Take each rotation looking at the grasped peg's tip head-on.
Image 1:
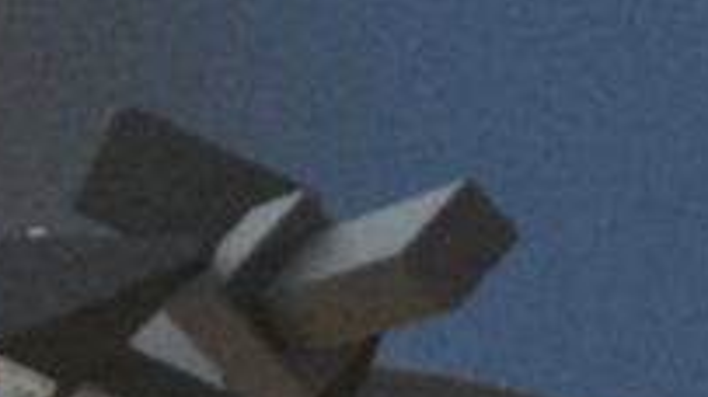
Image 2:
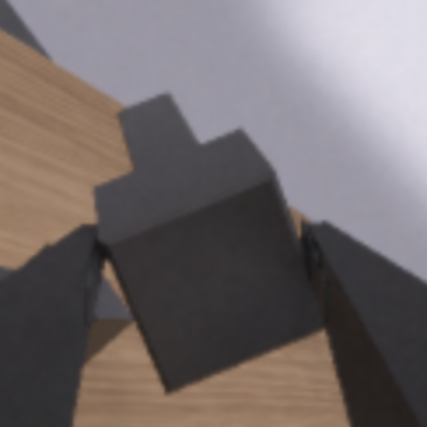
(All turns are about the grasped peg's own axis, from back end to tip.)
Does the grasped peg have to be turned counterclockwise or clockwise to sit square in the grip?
counterclockwise
